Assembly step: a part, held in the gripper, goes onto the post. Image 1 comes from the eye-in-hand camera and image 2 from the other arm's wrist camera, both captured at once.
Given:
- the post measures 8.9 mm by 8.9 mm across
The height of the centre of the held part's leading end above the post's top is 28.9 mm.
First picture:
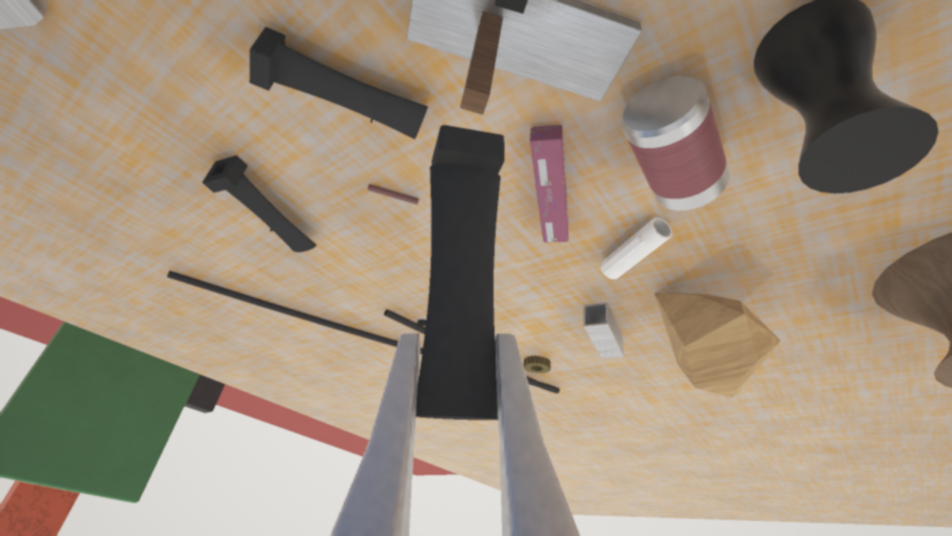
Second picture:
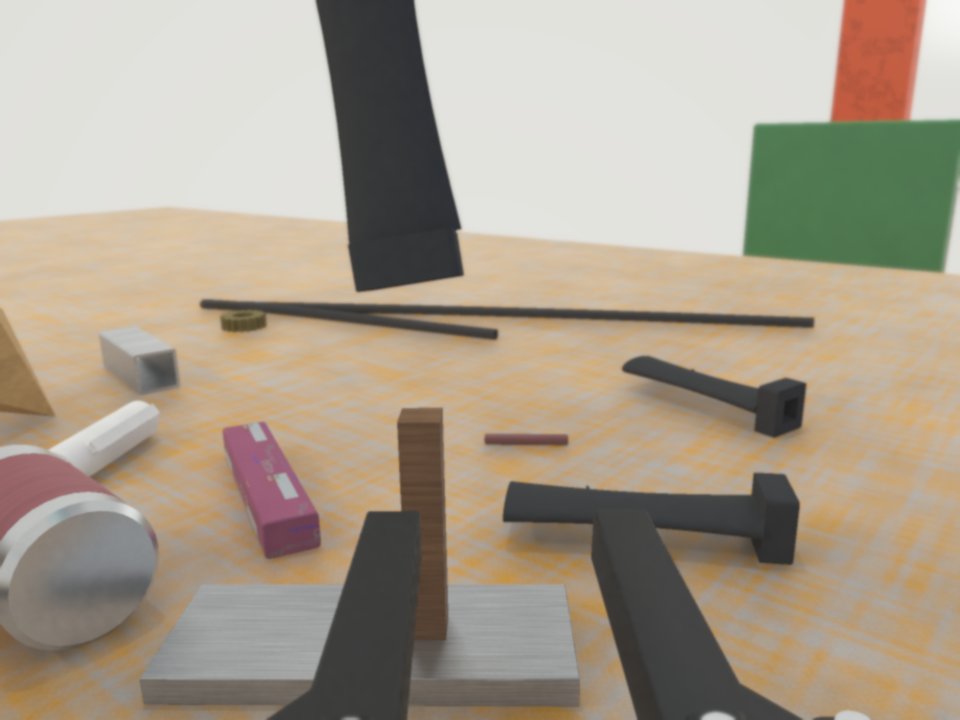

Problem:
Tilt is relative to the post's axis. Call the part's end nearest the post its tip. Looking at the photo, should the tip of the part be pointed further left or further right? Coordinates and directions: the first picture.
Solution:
It should be pointed further right.

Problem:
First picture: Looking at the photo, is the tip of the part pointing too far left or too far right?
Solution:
It's pointing too far left.

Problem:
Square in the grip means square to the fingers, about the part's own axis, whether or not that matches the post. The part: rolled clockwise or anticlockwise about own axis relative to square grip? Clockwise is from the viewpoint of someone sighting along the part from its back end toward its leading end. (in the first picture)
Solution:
Clockwise

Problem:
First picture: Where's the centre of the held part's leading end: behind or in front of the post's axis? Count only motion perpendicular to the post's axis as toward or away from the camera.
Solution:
In front

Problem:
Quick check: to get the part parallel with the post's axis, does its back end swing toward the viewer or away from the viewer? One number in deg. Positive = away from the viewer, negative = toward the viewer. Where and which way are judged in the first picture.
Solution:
-11

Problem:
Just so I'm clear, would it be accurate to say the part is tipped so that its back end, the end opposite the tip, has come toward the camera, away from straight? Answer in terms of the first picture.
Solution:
No

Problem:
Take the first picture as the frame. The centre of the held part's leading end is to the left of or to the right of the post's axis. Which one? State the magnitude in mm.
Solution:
Right, 0.4 mm

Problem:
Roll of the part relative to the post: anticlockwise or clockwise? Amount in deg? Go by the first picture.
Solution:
Anticlockwise, 1 deg
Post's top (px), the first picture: x=474, y=101
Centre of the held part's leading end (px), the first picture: x=466, y=148
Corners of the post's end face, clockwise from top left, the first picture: x=465, y=87, x=489, y=95, x=483, y=115, x=459, y=108
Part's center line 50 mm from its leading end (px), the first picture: x=461, y=297
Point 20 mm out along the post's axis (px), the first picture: x=467, y=138
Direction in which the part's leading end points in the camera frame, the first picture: [0.02, -0.92, 0.38]
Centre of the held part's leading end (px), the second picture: x=413, y=284
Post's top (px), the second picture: x=420, y=414
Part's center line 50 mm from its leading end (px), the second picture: x=369, y=23
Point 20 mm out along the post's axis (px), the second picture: x=417, y=323
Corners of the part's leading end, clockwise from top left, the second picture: x=354, y=293, x=460, y=275, x=464, y=276, x=371, y=291
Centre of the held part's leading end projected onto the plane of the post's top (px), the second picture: x=418, y=421
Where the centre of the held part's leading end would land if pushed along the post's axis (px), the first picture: x=477, y=93

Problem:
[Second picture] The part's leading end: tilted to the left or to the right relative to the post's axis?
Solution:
Right
